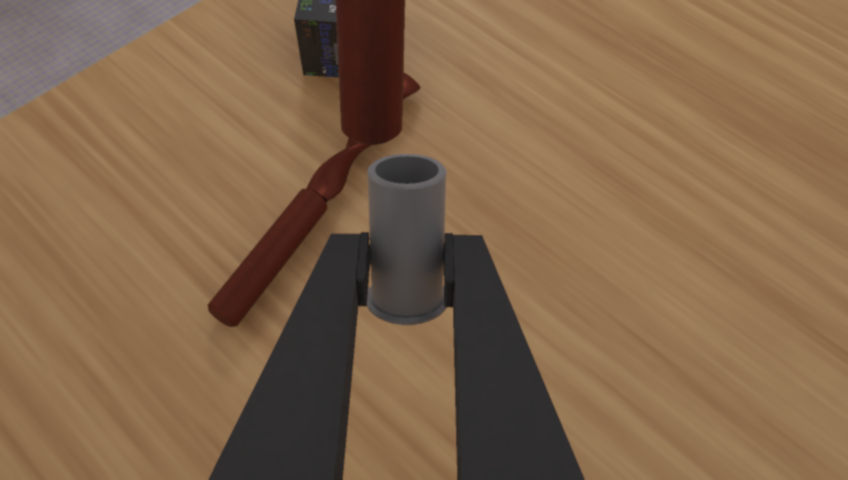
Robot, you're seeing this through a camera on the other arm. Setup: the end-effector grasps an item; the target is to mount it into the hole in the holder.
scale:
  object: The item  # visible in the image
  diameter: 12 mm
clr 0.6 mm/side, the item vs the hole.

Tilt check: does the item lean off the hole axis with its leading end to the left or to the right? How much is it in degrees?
1° left
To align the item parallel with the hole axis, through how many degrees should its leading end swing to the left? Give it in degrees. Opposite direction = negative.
-1
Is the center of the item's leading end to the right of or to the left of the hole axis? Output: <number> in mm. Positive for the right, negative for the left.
-7
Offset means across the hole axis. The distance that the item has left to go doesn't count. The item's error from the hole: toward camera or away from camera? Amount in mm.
Toward camera, 3 mm.
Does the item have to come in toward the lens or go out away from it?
out
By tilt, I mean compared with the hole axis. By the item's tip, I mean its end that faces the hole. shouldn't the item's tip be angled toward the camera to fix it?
yes
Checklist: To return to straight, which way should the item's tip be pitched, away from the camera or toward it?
The tip should be pitched 9° toward the camera.
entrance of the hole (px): (406, 169)
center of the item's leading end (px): (371, 131)
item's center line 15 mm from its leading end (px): (371, 60)
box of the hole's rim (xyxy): [375, 156, 438, 183]
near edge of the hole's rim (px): (407, 183)
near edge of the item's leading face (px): (371, 145)
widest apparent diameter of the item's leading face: 49 px
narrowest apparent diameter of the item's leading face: 25 px
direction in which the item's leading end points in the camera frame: [-0.04, 0.76, 0.64]
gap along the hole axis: 10 mm
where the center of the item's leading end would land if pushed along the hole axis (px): (373, 176)
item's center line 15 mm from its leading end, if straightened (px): (369, 56)
